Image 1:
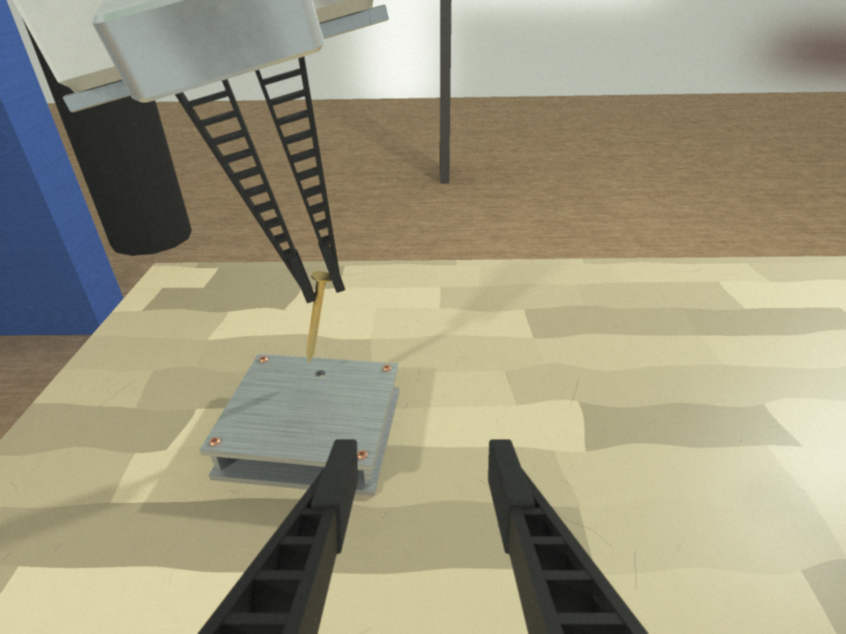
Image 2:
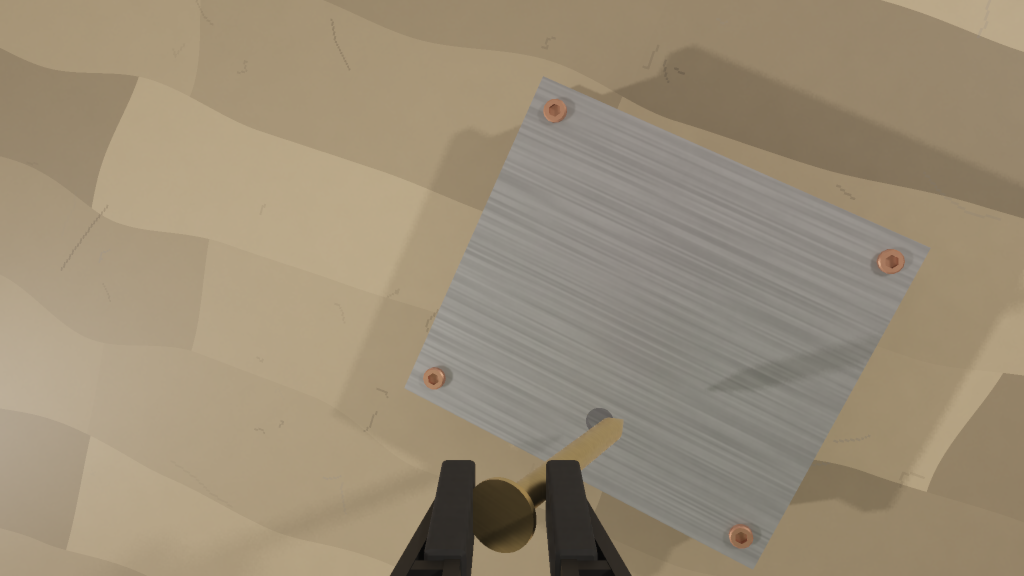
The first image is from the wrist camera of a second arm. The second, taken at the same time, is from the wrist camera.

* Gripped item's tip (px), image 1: [308, 362]
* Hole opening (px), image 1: [320, 373]
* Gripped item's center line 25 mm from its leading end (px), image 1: [314, 324]
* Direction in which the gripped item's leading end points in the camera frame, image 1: [-0.23, 0.85, 0.48]
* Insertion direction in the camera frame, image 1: [0.02, 0.82, 0.57]
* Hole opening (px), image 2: [599, 421]
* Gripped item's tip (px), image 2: [622, 420]
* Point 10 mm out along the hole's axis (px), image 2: [595, 434]
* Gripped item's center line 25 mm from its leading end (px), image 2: [575, 456]
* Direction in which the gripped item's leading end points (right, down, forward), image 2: [0.44, -0.08, 0.89]
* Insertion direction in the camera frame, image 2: [0.20, -0.09, 0.98]
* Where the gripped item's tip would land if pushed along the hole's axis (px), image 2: [625, 406]
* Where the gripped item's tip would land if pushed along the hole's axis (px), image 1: [311, 379]

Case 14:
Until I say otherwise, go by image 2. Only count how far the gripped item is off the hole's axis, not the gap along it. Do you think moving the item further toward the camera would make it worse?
Yes

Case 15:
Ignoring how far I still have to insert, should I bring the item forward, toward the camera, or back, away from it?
I should bring it back.

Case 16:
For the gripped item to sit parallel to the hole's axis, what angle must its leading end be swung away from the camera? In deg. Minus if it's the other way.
4

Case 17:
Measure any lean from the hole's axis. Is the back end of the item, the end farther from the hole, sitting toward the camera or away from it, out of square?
Away from it

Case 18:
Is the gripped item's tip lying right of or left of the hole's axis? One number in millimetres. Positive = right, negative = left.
4.3

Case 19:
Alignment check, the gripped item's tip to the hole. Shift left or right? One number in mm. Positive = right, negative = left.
-4.3

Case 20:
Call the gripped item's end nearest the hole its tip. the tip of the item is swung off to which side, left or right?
right

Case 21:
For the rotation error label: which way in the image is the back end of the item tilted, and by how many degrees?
Left, 14°

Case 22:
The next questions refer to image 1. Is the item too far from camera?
No

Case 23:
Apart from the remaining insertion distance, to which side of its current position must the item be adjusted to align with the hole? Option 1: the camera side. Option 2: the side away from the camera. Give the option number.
2
